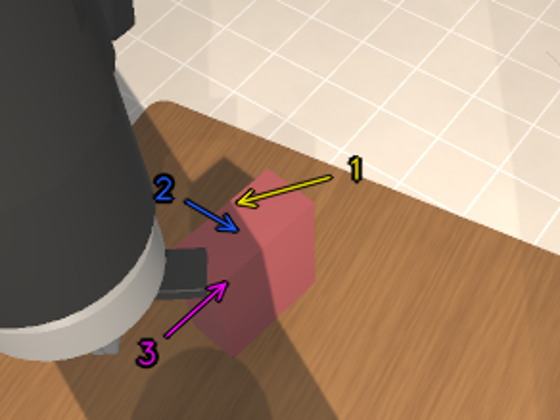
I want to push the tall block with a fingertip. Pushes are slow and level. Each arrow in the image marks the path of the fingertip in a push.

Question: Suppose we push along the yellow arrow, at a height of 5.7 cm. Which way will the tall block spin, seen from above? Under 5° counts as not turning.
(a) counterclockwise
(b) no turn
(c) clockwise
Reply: a
